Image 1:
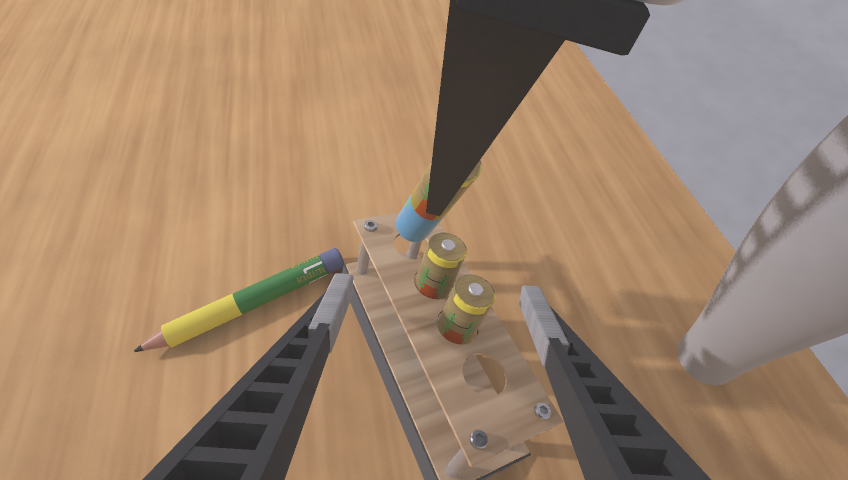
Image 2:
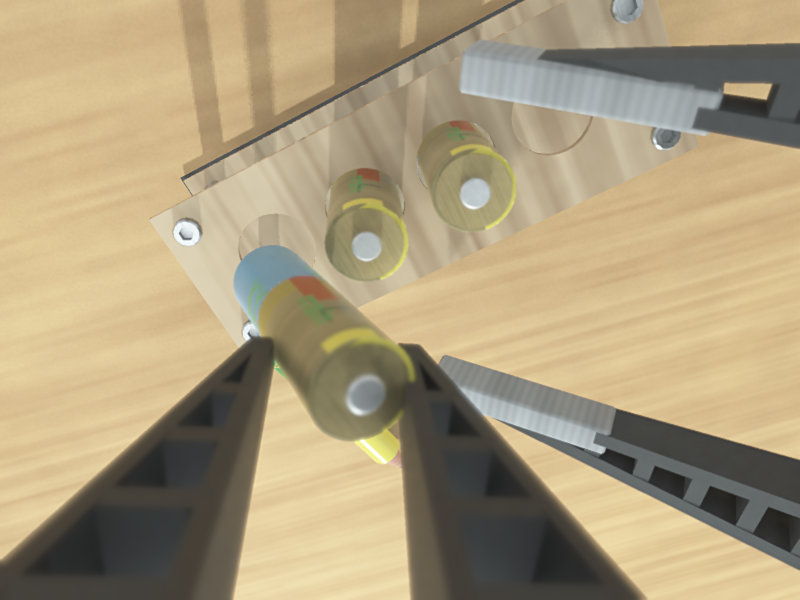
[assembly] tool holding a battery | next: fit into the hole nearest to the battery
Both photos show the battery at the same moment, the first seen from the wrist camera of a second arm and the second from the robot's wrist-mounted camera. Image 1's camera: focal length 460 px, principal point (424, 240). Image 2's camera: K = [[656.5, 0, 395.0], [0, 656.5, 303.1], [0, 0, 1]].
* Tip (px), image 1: (413, 225)
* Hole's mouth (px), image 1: (412, 244)
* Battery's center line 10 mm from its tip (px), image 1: (420, 215)
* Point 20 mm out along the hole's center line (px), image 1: (423, 210)
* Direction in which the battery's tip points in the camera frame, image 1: [-0.30, 0.36, 0.88]
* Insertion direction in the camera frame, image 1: [-0.22, 0.67, 0.71]
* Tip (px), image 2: (270, 281)
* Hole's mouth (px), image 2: (277, 250)
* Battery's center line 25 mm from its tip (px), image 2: (307, 324)
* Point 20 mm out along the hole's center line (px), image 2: (265, 291)
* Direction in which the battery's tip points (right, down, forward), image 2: [-0.39, -0.30, 0.87]
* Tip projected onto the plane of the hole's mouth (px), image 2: (276, 260)
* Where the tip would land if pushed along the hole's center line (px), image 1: (407, 243)

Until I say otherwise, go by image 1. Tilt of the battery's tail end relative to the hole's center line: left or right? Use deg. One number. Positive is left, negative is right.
-9

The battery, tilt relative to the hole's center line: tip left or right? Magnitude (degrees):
9° left

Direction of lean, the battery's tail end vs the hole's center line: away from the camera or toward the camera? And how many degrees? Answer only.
19° toward

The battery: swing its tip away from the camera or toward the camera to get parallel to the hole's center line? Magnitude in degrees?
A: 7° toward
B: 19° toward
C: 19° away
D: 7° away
B
